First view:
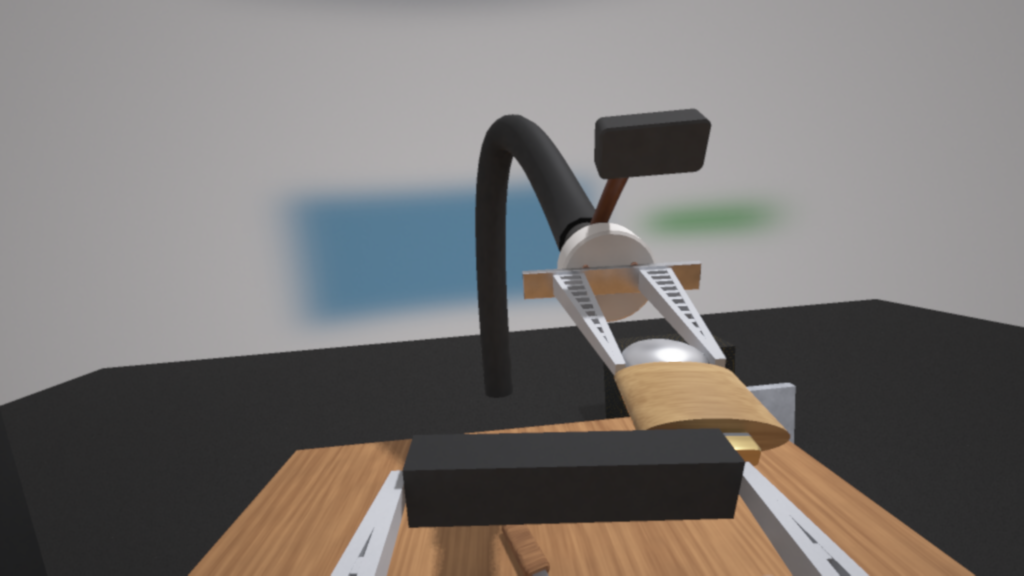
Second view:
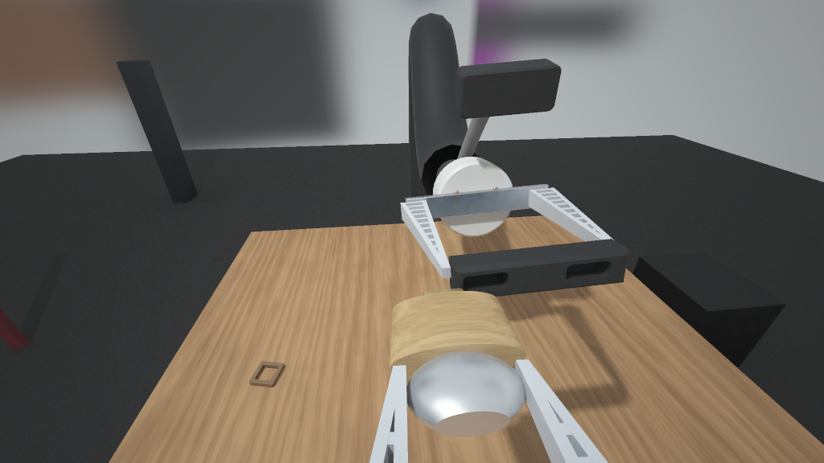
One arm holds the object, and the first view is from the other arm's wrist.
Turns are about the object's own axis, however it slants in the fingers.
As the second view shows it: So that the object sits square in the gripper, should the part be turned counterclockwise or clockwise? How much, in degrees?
clockwise, 4 deg
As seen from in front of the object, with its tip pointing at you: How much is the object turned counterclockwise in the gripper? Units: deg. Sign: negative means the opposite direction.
-4
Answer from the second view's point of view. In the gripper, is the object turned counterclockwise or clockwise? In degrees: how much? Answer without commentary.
counterclockwise, 4 deg
